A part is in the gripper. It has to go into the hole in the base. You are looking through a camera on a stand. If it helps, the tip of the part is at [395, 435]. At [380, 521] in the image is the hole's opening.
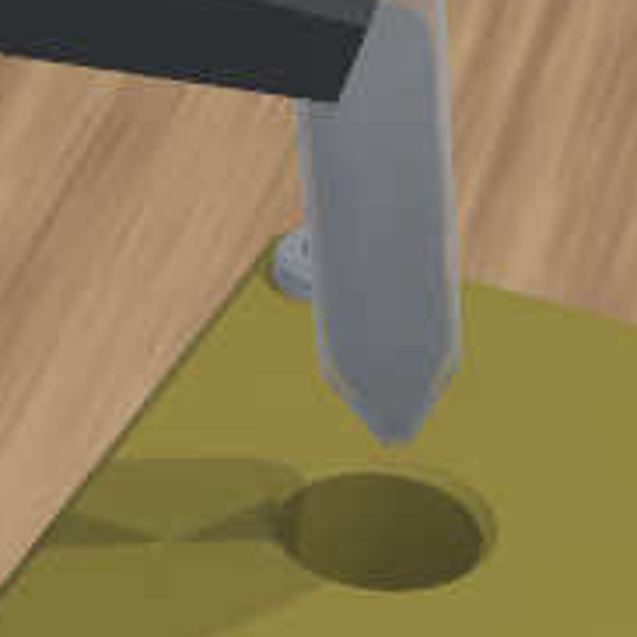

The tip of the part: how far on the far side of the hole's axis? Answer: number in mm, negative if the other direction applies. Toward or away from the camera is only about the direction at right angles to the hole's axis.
1.6

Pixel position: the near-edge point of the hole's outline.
[373, 581]

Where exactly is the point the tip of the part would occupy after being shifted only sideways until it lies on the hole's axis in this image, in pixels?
[389, 450]

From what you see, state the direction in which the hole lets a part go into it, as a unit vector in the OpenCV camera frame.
[-0.06, 0.81, 0.59]

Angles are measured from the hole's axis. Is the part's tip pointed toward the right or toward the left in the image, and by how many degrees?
Toward the right, 7°

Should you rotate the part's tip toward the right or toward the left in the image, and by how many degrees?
Toward the left, 7°

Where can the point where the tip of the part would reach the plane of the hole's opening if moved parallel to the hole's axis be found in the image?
[387, 506]

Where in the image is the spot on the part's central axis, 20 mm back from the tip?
[378, 197]

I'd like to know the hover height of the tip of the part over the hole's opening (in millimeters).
5.0

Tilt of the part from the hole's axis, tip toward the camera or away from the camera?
away

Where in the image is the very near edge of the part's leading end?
[394, 449]

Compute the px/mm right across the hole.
17.2

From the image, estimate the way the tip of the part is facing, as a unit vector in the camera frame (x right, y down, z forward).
[0.09, 0.62, 0.78]
